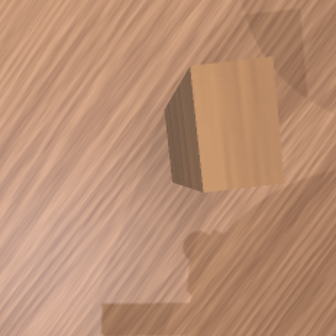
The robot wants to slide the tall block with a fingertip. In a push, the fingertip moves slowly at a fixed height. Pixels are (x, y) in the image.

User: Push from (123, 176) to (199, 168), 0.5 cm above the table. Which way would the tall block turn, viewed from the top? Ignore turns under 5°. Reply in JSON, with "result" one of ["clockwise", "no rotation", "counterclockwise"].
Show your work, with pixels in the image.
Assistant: In the image, it goes mostly right.
The center of mass is at (208, 136). Projected to the push's height, it's at (193, 143).
The push's line passes below the center of mass.
Pushing right, below the center of mass, turns it counterclockwise.
Answer: {"result": "counterclockwise"}
